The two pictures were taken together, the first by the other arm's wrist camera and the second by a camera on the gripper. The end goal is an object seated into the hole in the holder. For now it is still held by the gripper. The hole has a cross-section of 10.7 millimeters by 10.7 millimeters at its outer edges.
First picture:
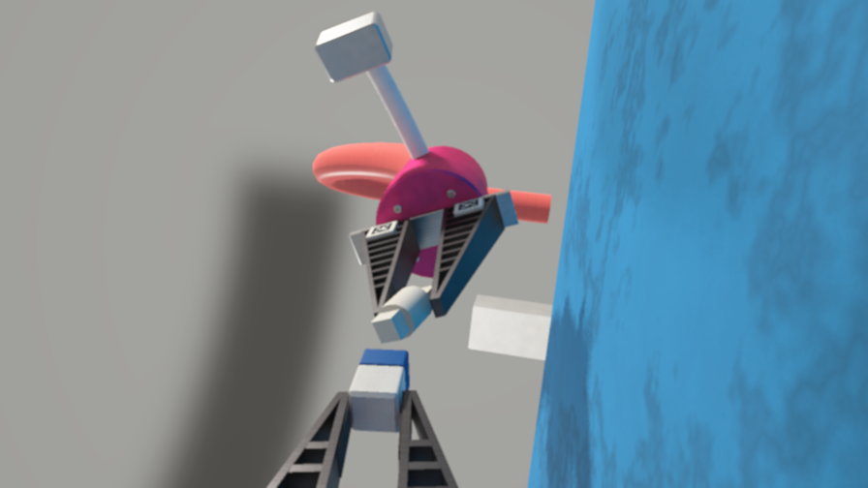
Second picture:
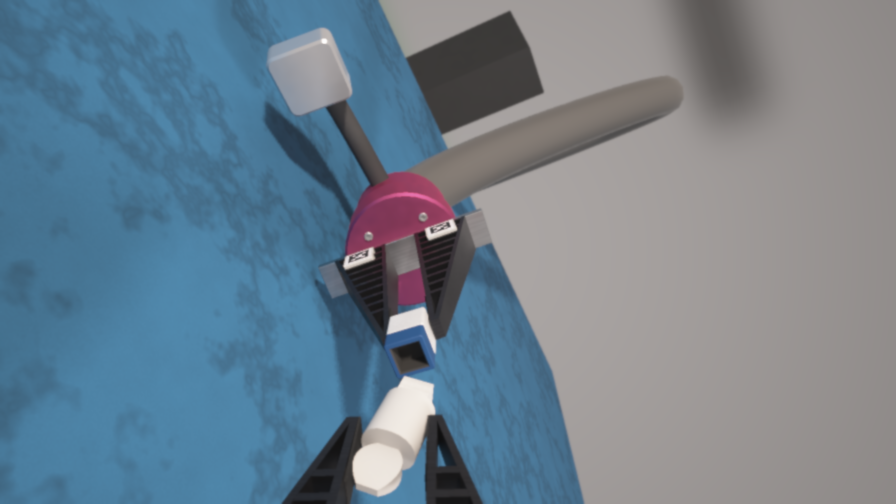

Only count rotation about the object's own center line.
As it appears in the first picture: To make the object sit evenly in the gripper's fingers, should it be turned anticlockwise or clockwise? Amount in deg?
clockwise, 6.0°
